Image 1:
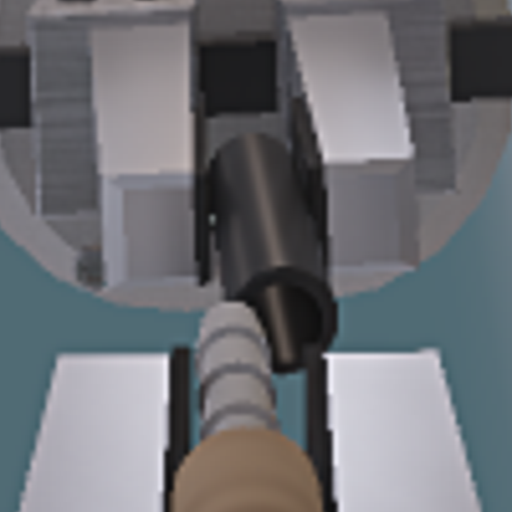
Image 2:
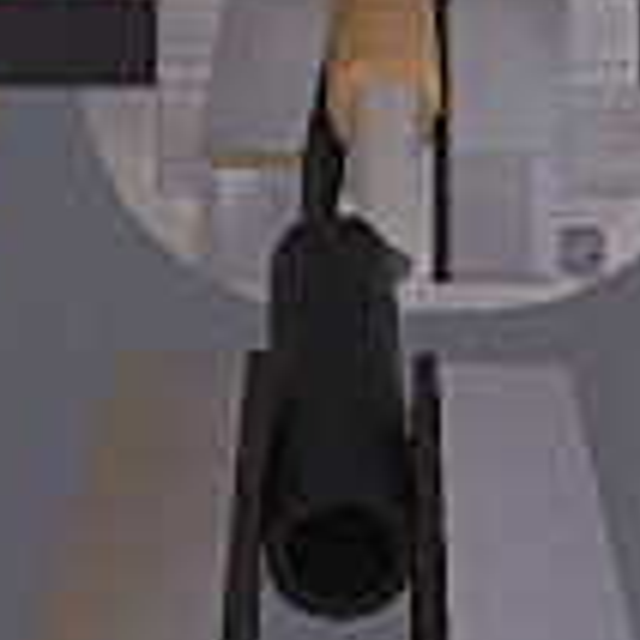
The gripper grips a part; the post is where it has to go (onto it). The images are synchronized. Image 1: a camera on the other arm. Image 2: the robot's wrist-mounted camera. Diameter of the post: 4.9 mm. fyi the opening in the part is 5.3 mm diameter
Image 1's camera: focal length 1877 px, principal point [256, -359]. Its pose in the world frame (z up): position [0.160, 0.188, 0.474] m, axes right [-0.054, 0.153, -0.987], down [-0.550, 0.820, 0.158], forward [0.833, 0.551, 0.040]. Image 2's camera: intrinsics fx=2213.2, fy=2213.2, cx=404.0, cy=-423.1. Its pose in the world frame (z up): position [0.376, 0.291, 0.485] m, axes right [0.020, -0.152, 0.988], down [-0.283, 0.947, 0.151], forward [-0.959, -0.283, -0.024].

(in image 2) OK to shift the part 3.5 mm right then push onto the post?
Yes. It's already straight, so go ahead.
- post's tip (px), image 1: [230, 329]
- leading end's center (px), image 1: [283, 323]
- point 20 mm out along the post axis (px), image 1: [219, 213]
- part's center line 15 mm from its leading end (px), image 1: [264, 233]
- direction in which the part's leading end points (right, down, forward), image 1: [0.08, 0.08, -0.99]
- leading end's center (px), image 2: [331, 266]
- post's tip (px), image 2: [391, 266]
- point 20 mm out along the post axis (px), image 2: [399, 471]
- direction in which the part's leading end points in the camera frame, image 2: [-0.05, -0.22, 0.98]
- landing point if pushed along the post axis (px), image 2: [331, 264]
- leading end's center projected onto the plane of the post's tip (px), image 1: [283, 324]
